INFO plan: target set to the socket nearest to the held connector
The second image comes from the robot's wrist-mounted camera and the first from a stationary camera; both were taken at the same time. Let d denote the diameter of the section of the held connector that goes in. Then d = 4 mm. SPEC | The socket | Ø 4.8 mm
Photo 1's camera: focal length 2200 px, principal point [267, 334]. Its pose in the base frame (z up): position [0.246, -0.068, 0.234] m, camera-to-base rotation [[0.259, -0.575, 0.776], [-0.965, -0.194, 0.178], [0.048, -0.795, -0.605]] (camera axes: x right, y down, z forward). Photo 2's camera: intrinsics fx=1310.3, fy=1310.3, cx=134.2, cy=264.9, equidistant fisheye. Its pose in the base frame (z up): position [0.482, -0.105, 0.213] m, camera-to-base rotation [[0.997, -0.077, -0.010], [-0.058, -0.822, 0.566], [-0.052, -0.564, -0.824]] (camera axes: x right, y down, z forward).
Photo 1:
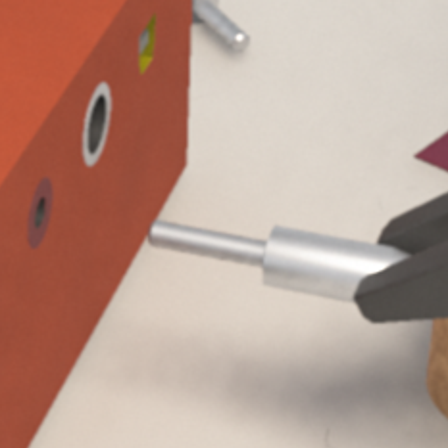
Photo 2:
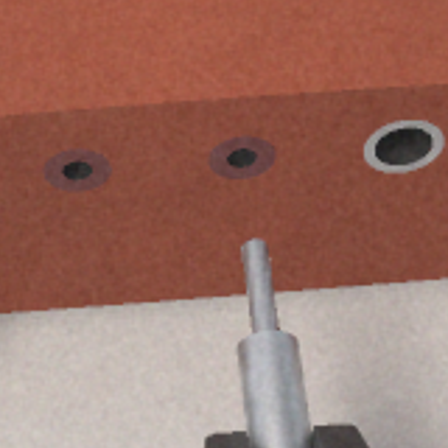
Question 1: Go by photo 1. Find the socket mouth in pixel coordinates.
[40, 212]
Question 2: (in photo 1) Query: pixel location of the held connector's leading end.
[150, 232]
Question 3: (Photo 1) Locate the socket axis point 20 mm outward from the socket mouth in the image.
[170, 238]
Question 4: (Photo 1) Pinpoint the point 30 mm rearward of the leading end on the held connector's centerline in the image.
[351, 271]
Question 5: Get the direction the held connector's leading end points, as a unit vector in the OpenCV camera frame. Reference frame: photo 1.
[-0.96, -0.19, 0.18]
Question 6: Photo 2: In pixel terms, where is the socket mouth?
[242, 158]
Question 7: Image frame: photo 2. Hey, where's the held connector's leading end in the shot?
[254, 244]
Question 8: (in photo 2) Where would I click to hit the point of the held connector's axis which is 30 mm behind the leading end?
[277, 421]
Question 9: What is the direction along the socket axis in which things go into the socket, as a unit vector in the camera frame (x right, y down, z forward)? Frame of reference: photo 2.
[-0.06, -0.82, 0.57]
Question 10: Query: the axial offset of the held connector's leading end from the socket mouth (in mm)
17 mm
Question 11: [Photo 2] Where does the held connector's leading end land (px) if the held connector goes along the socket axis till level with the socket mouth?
[242, 156]
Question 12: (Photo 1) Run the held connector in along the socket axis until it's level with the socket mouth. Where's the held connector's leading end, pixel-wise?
[39, 211]
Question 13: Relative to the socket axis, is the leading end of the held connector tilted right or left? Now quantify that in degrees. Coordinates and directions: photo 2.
0°
